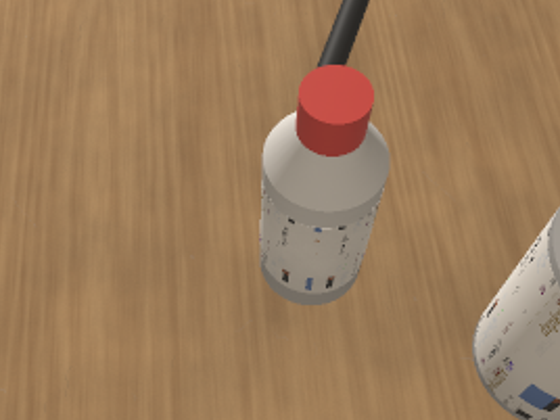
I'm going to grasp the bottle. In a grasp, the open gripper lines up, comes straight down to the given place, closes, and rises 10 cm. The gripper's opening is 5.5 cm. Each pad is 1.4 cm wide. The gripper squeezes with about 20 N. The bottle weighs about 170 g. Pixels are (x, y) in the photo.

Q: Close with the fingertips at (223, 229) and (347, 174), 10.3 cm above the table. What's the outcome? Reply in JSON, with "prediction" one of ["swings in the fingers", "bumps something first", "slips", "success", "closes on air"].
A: {"prediction": "bumps something first"}
